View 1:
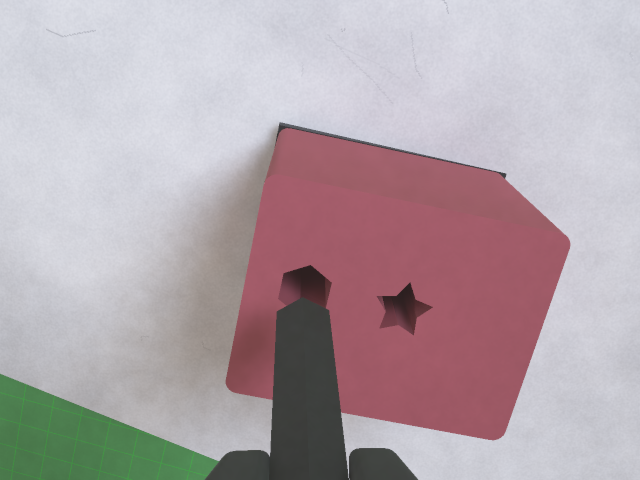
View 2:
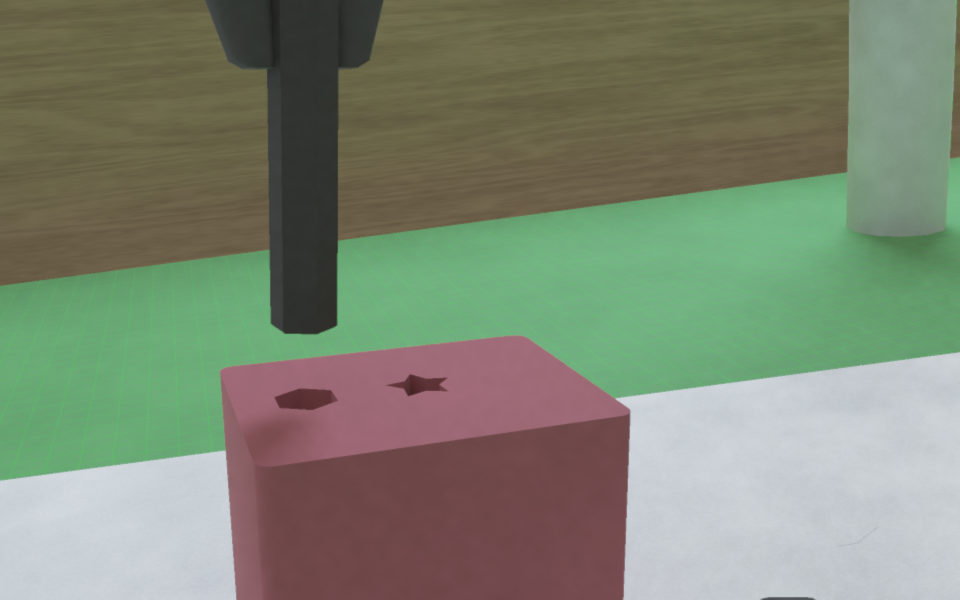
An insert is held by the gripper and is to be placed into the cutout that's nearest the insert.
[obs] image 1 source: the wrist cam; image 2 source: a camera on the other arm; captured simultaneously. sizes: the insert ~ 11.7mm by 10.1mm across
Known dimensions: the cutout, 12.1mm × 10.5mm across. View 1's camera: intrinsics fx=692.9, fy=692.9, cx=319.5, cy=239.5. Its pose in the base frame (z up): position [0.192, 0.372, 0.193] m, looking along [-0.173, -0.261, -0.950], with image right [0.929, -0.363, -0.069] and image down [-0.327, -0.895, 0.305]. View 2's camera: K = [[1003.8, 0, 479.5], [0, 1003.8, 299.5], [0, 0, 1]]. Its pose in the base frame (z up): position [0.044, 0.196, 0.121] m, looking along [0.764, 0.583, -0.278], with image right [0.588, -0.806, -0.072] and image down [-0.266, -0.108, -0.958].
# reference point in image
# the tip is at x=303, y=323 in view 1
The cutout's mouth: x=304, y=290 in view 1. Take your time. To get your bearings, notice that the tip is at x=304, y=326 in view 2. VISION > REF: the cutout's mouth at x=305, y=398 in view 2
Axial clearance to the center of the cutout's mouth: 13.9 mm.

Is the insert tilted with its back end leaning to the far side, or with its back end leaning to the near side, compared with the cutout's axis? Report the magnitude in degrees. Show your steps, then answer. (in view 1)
If it were straight, the insert would be seen about 26° from end-on
It's seen about 27° from end-on
Its back end leans 27 - 26 = 1° to the far side, so its tip points to the near side
Answer: Far side, 1°
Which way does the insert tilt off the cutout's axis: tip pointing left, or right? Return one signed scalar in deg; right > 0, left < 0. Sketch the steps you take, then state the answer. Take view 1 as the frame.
Tip at x=303, y=323
30 mm back along its center line: x=306, y=412
If it were straight, that would be at x=299, y=408
The difference has a component of 7.0 px right
At about 6.5 px/mm, that's 7.0 / 6.5 = 1.1 mm
Its back end leans asin(1.1 / 30) = 2° that way, so its tip points left
Answer: -2
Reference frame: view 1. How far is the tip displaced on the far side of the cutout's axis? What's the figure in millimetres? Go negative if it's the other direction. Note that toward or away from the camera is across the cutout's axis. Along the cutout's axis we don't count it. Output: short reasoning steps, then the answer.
View 1: tip at x=303, y=323, cutout at x=304, y=290
View 2: tip at x=304, y=326, cutout at x=305, y=398
Let g be the gap along the axis, d the offset away from view 1's camera, and s the offset to the right in view 1
s ≈ -0.1 mm
In view 1 it looks 6.4 mm out along the axis: 0.39 g + 0.92 d = 6.4
In view 2 it looks 12.7 mm out along the axis: 0.94 g - 0.32 d + 0.11 s = 12.7
Solving: g = 13.9 mm, d = 1.1 mm
Answer: +1.1
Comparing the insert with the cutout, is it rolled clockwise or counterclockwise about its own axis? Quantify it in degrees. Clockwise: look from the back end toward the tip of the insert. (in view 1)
Counterclockwise, 13°
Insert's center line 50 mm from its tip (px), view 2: x=302, y=32
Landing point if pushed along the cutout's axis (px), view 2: x=307, y=400
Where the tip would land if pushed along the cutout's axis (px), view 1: x=304, y=295
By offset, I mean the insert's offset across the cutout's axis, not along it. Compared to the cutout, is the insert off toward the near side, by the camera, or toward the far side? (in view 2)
Toward the near side, 1.0 mm.
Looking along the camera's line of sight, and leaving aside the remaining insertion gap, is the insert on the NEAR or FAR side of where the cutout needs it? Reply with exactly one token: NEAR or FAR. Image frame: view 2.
NEAR
